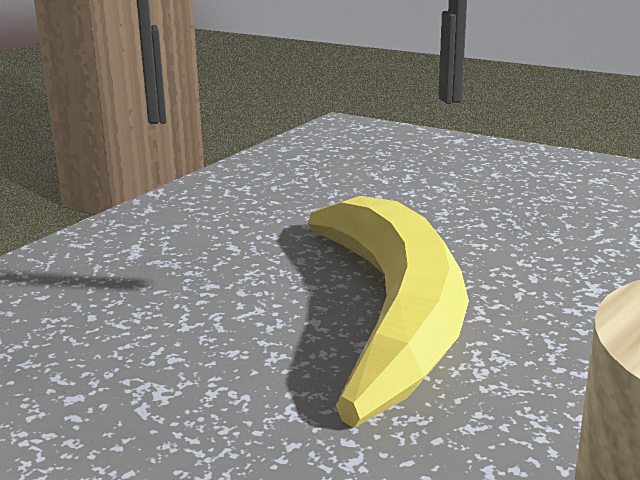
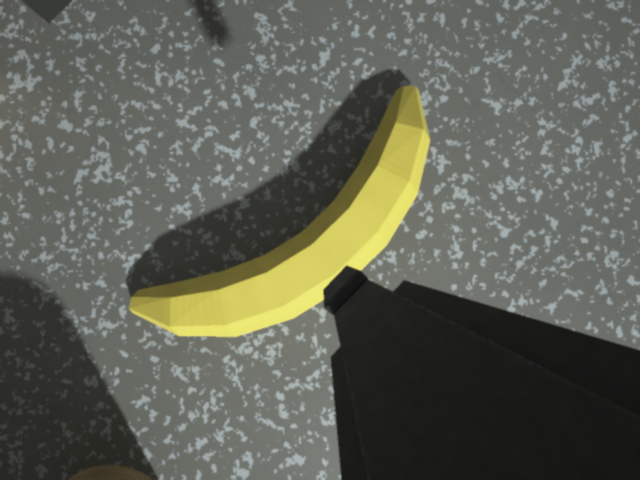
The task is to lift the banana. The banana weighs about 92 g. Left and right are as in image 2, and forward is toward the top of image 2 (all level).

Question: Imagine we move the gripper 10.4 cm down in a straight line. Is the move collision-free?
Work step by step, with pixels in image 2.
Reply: Path of the gripper's tip: (196, 142) to (259, 199)
Height above the table: 8.7 cm to -1.6 cm
After 6.1 cm, a finger hits the banana at (330, 269).
Answer: No
